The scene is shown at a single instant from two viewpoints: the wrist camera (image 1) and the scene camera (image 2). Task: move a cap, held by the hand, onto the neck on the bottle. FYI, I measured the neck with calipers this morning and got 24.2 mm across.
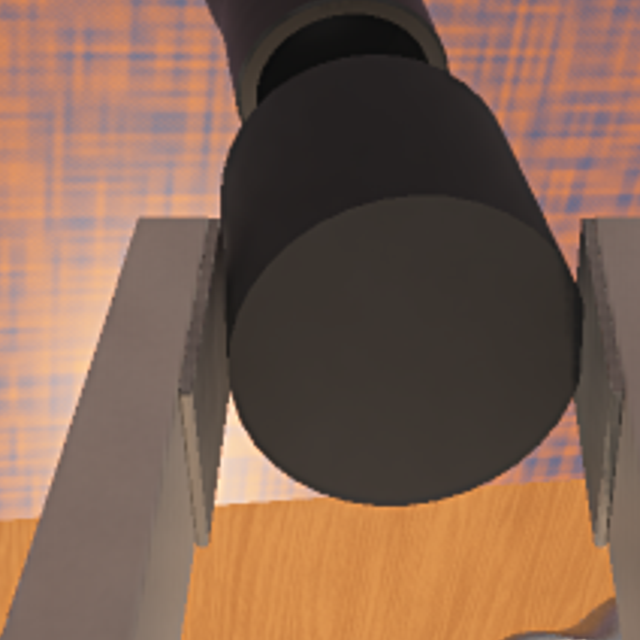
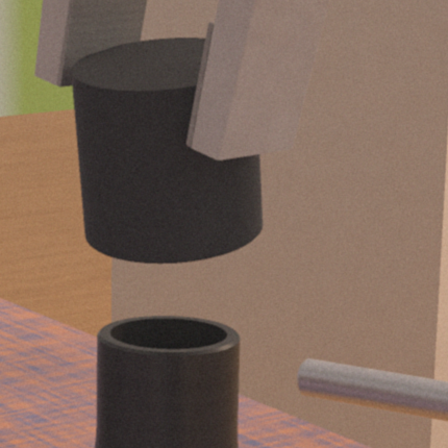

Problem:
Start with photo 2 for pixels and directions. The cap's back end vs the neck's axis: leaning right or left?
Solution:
left
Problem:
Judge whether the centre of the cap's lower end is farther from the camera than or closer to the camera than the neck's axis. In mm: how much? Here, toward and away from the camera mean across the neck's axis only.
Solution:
closer, 0.5 mm
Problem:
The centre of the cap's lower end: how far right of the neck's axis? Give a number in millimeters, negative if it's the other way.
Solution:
0.5
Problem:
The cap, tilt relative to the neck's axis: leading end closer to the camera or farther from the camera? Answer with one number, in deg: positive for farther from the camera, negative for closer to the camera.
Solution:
9
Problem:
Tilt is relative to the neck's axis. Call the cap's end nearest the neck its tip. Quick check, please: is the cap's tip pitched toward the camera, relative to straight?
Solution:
No
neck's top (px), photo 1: (344, 91)
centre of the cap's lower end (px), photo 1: (368, 190)
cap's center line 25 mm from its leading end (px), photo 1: (403, 330)
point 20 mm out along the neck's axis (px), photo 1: (379, 201)
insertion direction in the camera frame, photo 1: [-0.21, -0.50, 0.84]
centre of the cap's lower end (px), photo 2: (173, 230)
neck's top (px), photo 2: (168, 333)
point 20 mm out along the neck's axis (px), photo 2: (170, 217)
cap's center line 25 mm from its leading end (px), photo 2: (164, 86)
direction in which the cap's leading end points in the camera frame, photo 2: [0.11, 0.92, 0.38]
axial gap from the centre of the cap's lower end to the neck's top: 18.0 mm
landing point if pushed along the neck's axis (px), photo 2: (171, 334)
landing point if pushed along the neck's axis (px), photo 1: (338, 91)
